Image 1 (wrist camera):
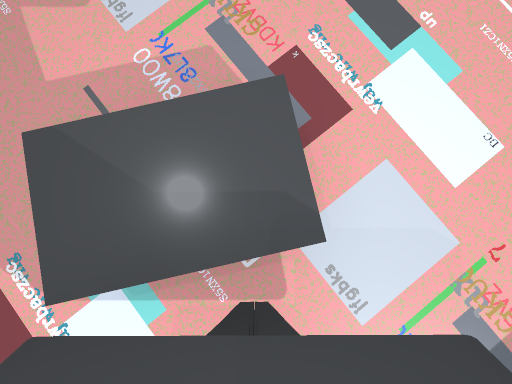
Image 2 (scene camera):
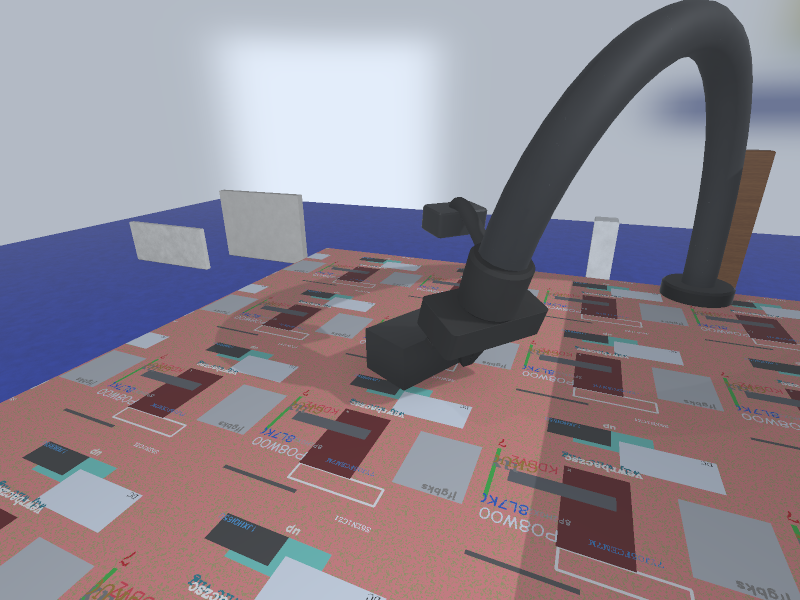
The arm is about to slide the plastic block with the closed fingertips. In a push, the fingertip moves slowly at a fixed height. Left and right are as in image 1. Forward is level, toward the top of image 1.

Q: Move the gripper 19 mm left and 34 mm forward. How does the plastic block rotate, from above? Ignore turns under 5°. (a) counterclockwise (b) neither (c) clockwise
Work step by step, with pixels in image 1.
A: The push goes from (254, 308) to (208, 224).
In image 1, it goes mostly up.
The center of mass is at (186, 193). Projected to the push's height, it's at (190, 194).
The push's line passes through the center of mass.
Pushing up, through the center of mass, slides it with almost no turn.
Answer: b

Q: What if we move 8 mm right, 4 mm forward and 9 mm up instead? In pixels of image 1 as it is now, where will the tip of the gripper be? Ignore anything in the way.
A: (273, 304)

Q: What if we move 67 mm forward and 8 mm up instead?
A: (254, 144)

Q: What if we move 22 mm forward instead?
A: (254, 253)

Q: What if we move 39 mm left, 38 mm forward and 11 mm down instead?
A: (170, 215)
